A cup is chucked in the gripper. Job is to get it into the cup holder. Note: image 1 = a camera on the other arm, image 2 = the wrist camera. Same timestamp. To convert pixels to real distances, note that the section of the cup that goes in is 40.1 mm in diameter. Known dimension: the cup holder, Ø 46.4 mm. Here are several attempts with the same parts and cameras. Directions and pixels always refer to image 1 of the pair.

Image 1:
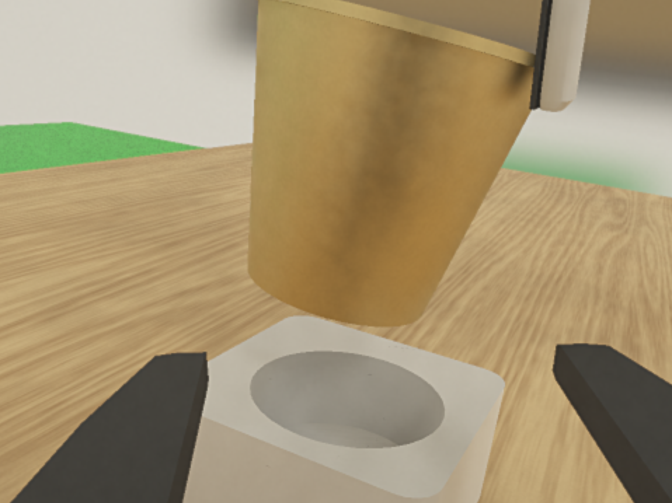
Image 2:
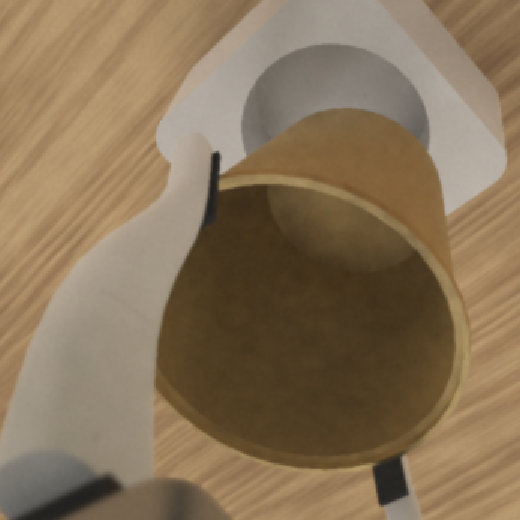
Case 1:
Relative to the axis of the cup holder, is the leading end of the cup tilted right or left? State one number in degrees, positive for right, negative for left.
-7
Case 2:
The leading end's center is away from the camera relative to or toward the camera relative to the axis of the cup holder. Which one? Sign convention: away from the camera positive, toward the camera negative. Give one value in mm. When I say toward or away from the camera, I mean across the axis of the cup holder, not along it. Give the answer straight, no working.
-2.2
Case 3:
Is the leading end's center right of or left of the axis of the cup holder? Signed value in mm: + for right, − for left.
-5.9
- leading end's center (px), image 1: [336, 285]
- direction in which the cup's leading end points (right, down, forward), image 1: [-0.24, 0.92, 0.32]
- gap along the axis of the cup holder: 27.2 mm

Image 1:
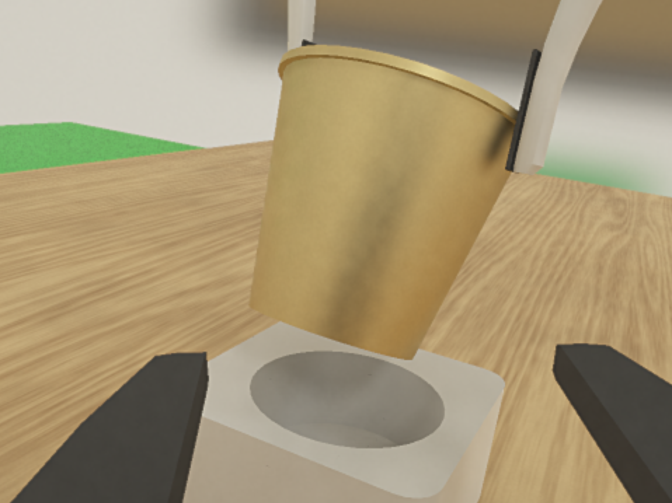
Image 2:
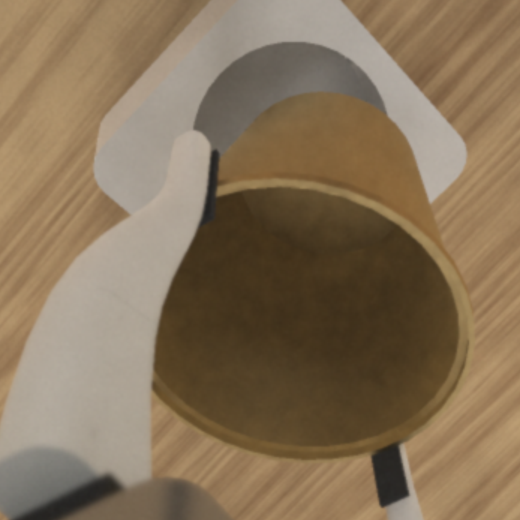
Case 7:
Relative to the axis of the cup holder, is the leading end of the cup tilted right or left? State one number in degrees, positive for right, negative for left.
-10
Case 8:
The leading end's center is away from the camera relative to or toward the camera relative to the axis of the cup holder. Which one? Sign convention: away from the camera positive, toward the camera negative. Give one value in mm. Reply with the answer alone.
1.6
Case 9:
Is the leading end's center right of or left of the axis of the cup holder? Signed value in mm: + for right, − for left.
-5.9
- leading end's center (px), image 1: [330, 331]
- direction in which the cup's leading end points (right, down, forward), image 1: [-0.31, 0.95, 0.00]
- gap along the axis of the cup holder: 14.5 mm

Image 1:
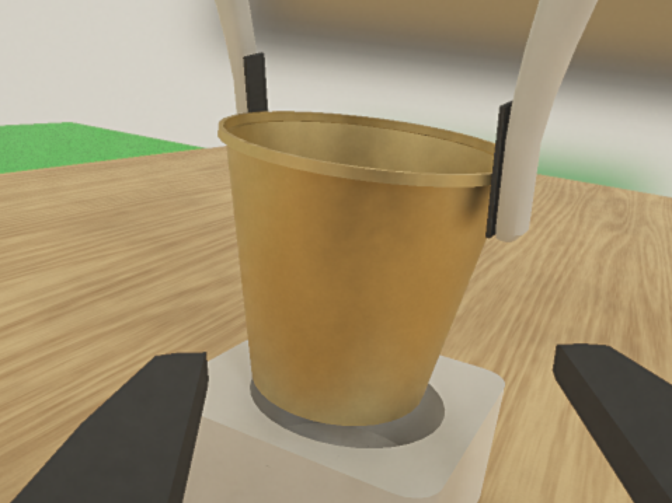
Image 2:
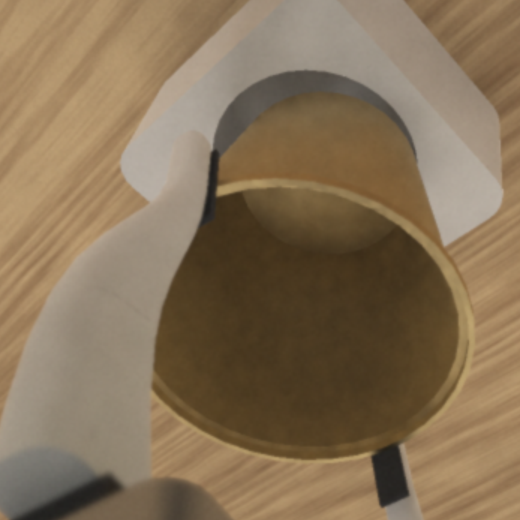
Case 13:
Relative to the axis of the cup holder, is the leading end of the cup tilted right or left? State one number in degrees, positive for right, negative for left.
0
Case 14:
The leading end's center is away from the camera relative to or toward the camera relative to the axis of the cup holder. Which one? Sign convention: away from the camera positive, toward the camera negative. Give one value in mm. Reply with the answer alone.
-1.9
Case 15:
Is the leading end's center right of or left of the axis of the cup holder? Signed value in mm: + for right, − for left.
-2.8
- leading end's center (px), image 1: [337, 376]
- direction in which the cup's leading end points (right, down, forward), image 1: [-0.11, 0.92, 0.36]
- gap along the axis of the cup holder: 5.1 mm

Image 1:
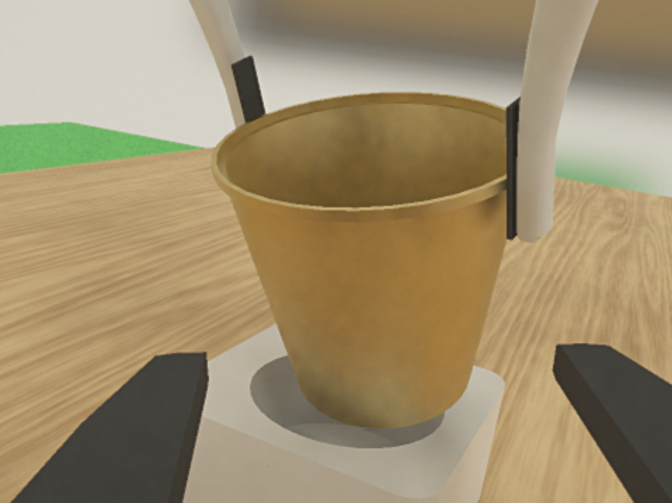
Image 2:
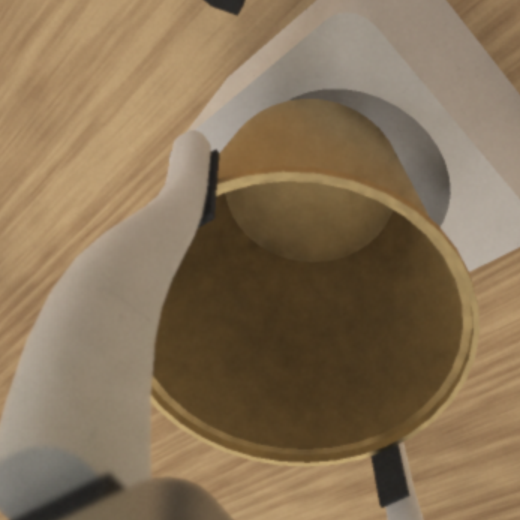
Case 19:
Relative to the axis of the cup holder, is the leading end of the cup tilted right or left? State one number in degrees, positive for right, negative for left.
10
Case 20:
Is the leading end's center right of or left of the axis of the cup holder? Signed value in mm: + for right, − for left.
7.3
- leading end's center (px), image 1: [382, 367]
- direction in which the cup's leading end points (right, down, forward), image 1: [0.09, 0.85, 0.52]
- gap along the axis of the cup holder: 8.1 mm

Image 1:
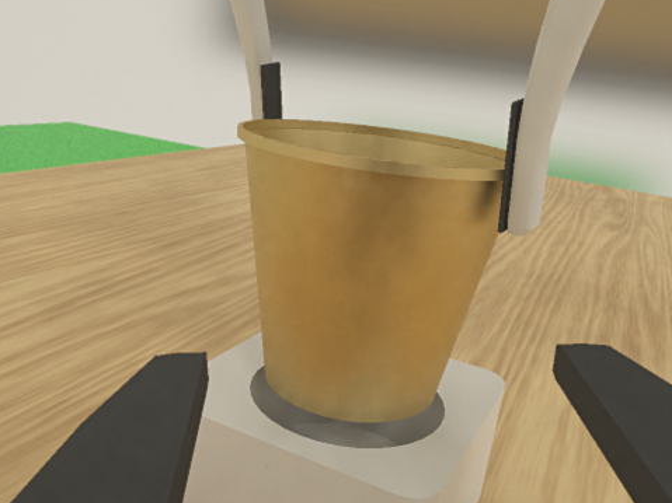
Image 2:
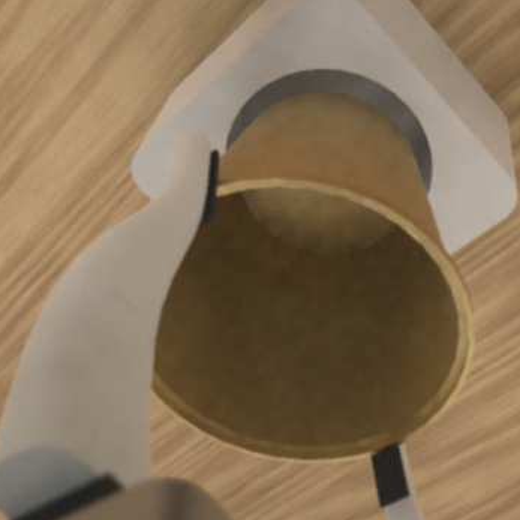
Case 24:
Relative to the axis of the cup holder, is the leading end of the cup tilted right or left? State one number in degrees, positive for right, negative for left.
0
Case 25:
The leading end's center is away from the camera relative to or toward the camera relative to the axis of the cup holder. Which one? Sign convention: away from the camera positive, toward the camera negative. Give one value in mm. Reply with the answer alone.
0.0
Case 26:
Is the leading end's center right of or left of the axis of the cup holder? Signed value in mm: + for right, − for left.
0.0
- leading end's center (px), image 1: [349, 377]
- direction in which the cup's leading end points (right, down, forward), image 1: [-0.12, 0.94, 0.31]
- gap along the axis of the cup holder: 4.2 mm

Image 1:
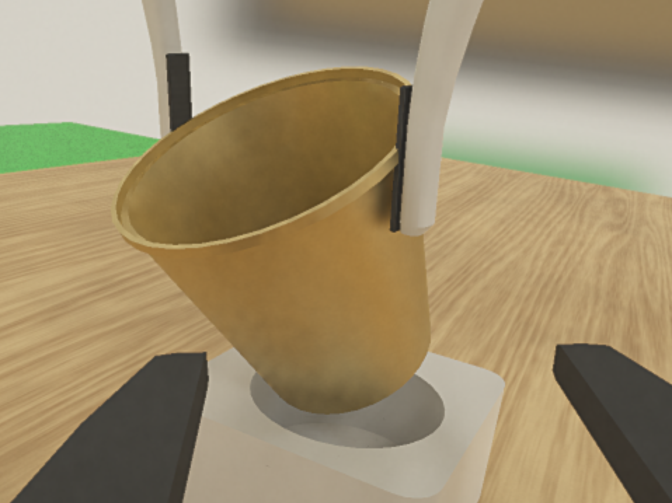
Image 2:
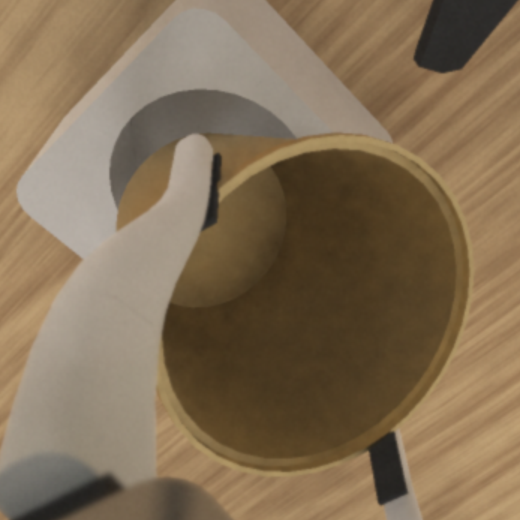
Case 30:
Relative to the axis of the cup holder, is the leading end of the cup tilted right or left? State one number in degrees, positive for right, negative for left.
23
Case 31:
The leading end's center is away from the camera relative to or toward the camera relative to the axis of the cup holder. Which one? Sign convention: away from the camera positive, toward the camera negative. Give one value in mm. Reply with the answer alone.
3.0
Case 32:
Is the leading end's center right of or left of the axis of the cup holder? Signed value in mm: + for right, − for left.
-1.5
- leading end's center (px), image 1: [347, 346]
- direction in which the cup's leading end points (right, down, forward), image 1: [0.32, 0.74, 0.59]
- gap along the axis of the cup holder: 10.7 mm
